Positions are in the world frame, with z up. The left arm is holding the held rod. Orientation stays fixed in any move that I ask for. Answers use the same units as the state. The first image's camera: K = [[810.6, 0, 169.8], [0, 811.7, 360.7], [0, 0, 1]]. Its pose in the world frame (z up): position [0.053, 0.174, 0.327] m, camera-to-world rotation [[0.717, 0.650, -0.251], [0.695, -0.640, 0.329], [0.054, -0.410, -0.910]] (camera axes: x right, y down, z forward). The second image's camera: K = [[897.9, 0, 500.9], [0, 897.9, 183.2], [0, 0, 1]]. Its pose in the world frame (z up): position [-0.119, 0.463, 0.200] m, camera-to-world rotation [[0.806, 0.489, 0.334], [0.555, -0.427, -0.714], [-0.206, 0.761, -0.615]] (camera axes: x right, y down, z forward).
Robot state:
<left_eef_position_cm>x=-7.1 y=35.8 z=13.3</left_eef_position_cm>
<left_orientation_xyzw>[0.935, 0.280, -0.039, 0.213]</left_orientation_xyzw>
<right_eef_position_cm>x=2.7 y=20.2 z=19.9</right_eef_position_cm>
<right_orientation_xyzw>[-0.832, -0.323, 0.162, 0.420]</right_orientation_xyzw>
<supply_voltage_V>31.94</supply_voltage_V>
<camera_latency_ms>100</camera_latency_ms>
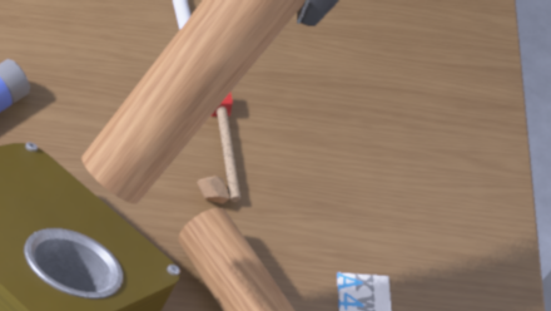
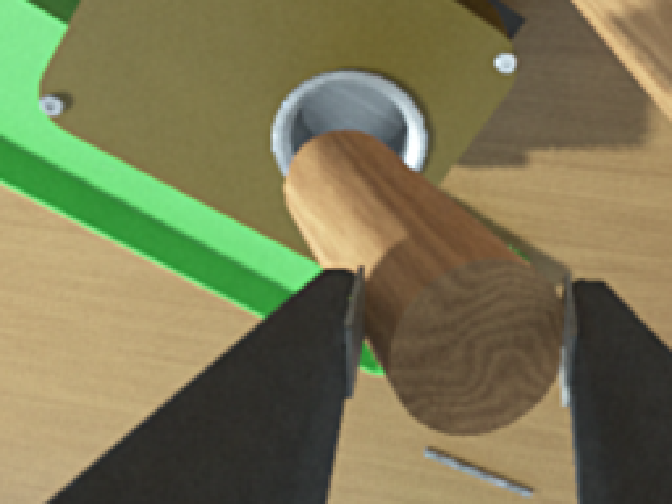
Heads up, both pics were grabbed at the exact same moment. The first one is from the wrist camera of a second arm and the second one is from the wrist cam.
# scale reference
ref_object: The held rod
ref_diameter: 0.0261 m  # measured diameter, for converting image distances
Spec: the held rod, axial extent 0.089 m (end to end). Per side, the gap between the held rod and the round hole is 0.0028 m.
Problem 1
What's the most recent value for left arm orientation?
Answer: [0.935, 0.280, -0.039, 0.213]
